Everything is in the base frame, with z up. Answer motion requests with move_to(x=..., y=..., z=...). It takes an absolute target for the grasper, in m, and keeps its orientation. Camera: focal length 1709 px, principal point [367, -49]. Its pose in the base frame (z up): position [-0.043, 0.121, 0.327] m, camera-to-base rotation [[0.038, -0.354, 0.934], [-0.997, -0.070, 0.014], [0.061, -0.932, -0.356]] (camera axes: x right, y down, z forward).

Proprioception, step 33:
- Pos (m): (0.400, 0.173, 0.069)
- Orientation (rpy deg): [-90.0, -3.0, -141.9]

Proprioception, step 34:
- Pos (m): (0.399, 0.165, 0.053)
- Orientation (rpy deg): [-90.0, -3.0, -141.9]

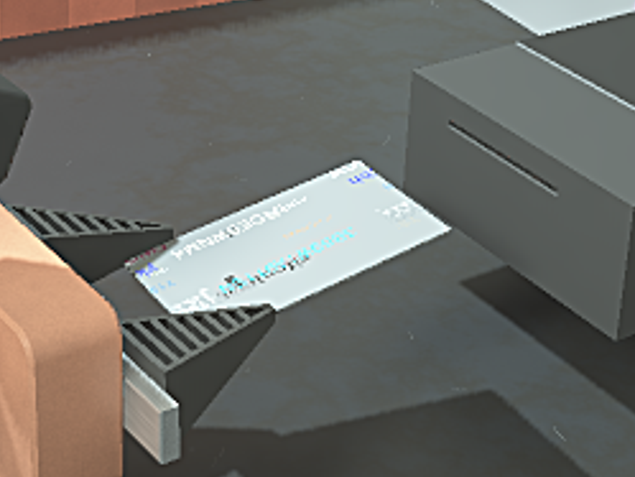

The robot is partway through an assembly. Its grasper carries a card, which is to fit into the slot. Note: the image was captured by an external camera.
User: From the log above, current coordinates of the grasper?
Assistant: (0.399, 0.165, 0.053)

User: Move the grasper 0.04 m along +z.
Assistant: move_to(x=0.399, y=0.165, z=0.093)

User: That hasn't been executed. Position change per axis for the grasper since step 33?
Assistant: (-0.001, -0.008, -0.016)
